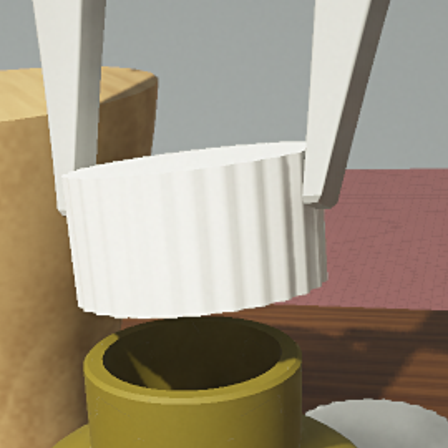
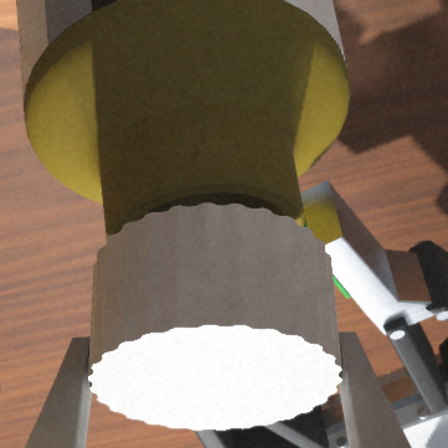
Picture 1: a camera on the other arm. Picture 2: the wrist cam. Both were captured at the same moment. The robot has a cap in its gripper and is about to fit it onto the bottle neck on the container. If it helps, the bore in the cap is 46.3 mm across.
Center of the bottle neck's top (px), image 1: [191, 353]
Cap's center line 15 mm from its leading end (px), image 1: [193, 213]
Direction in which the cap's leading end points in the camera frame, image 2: [-0.04, -0.91, 0.40]
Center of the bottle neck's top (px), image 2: [207, 238]
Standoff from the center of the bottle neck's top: 12 mm
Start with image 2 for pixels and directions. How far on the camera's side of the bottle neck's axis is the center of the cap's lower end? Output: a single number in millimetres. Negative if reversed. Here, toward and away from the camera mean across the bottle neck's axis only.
5
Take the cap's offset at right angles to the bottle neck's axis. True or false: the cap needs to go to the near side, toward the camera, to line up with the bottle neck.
False
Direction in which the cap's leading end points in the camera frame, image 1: [0.13, 0.94, 0.32]
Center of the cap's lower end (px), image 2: [213, 276]
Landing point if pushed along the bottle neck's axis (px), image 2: [206, 225]
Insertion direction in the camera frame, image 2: [-0.14, -0.94, 0.30]
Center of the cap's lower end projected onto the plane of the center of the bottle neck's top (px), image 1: [202, 343]
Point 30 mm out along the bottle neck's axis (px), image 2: [225, 362]
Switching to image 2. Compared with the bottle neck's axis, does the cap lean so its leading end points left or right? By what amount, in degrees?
6 degrees right
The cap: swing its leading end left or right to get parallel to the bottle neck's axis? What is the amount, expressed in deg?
6 degrees left
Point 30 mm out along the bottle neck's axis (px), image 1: [184, 208]
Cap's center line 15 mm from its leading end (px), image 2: [215, 338]
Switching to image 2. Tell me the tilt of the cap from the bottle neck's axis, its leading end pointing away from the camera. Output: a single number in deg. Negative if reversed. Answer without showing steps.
6
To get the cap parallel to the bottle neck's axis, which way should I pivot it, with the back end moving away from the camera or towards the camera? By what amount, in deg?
6 degrees away
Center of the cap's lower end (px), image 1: [200, 288]
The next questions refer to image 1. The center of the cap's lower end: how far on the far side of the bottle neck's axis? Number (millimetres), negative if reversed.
5
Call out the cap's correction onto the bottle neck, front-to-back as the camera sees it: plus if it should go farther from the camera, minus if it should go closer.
-5 mm
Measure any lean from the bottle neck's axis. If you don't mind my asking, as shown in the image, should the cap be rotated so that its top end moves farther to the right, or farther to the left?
Its top end should move 3° farther to the right.
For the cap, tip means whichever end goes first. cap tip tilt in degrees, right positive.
3
